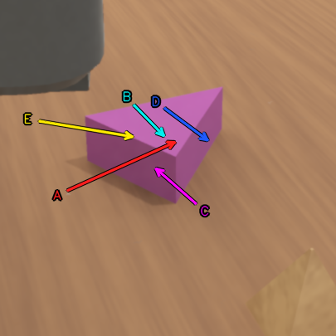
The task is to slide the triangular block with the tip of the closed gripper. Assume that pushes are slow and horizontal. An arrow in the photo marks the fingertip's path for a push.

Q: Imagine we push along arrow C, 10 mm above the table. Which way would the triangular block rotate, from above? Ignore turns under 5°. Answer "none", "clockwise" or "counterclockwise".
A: clockwise
